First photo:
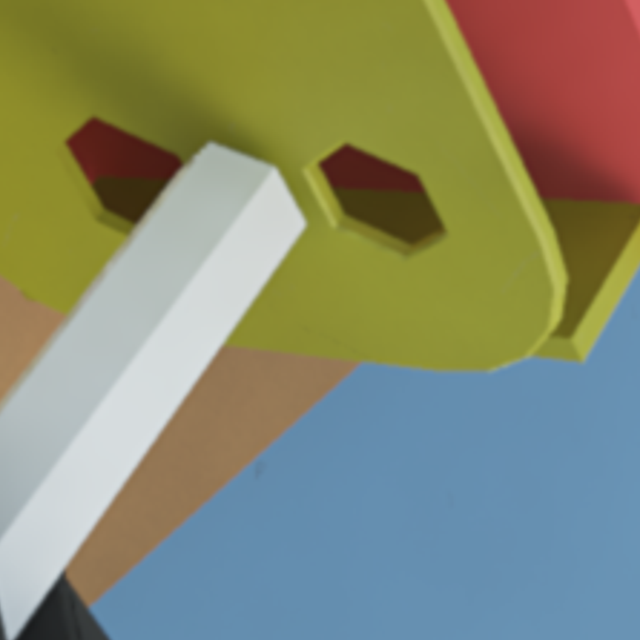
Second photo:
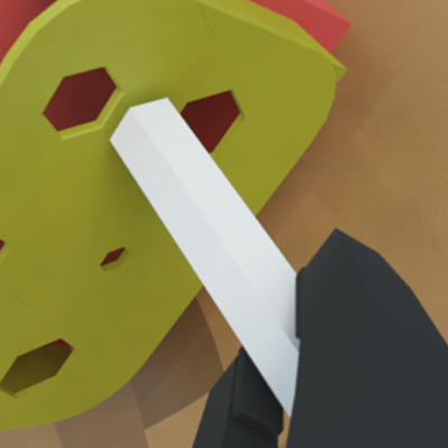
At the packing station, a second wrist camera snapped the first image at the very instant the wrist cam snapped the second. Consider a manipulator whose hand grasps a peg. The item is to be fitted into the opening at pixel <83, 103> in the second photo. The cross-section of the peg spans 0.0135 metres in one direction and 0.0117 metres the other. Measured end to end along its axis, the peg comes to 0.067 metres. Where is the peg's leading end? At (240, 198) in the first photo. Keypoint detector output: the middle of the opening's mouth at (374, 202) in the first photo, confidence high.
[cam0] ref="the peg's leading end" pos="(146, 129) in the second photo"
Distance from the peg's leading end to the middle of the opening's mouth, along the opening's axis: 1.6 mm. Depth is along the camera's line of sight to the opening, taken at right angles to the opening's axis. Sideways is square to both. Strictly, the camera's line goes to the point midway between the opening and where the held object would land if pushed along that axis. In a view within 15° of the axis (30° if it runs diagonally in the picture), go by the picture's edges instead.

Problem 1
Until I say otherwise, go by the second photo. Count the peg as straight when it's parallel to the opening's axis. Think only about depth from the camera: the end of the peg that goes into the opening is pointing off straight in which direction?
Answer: Away from the camera

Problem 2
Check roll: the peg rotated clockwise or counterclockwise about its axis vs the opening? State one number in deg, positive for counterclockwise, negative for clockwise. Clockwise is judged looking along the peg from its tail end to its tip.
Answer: +3

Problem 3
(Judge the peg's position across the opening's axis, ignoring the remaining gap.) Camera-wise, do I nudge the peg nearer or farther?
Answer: nearer

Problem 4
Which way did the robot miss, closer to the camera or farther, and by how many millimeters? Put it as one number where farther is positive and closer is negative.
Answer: +13 mm

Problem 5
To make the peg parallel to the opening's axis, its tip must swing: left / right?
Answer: left

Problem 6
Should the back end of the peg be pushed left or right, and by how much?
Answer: Right, 4°

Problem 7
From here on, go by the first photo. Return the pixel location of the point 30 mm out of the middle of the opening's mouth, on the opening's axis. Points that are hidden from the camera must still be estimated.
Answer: (207, 443)

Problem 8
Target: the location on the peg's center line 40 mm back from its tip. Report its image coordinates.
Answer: (17, 499)

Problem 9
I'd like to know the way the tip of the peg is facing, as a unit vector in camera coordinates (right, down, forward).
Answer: [0.56, -0.59, 0.58]

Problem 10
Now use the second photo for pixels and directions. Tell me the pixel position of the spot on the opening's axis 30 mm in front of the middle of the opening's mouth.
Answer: (186, 232)

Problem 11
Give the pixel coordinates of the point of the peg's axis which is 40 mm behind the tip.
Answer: (269, 307)

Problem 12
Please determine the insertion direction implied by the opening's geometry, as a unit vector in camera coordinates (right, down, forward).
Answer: [-0.55, -0.67, 0.49]

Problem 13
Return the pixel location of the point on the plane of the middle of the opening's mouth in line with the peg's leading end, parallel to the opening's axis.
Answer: (141, 123)

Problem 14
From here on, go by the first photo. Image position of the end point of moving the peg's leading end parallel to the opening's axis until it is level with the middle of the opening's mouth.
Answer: (249, 186)

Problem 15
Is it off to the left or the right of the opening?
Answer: left
